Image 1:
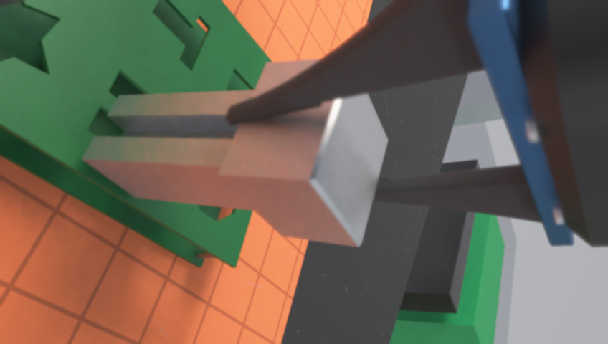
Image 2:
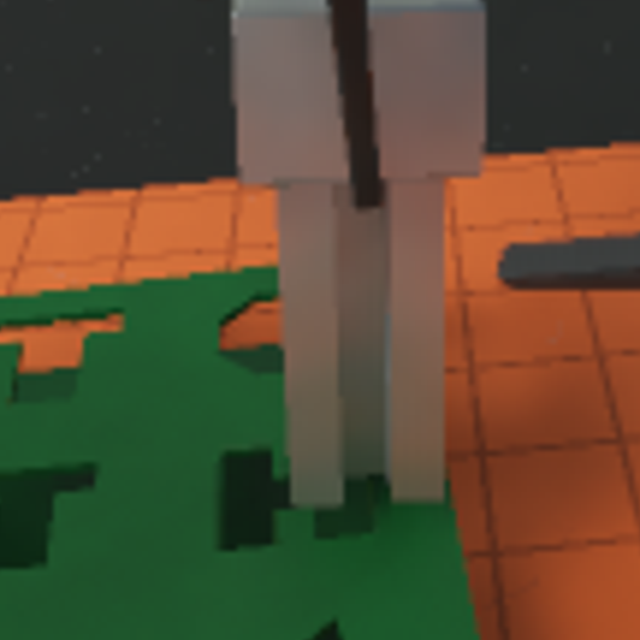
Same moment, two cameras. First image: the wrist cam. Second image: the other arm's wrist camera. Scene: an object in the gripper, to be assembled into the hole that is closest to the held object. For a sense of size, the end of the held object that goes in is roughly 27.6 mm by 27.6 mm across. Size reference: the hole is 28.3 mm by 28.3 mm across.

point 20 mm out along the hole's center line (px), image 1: [168, 113]
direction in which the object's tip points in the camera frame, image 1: [-0.87, -0.05, 0.48]
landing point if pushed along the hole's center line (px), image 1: [118, 149]
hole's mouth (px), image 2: [294, 488]
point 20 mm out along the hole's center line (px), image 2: [279, 409]
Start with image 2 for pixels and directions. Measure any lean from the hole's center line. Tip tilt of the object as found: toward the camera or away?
As found, the tip is tilted 8° toward the camera.
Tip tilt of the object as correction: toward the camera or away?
As correction, the tip should be tilted 8° away from the camera.
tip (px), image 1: [127, 147]
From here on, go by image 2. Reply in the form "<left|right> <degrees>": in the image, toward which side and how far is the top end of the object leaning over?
right 6
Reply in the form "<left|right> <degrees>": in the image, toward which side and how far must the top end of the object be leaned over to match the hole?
left 6
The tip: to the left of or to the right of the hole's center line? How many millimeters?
14 mm right
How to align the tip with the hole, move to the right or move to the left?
left
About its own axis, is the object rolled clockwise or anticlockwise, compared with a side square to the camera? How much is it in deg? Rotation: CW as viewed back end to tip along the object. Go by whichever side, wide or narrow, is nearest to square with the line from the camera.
3 degrees anticlockwise
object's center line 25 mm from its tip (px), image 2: [359, 347]
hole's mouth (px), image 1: [134, 122]
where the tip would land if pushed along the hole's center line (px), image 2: [365, 482]
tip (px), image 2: [362, 462]
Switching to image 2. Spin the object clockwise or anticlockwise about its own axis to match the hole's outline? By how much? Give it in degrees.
0 degrees
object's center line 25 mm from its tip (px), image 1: [176, 149]
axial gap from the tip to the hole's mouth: 5 mm
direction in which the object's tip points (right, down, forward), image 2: [-0.01, 0.93, 0.37]
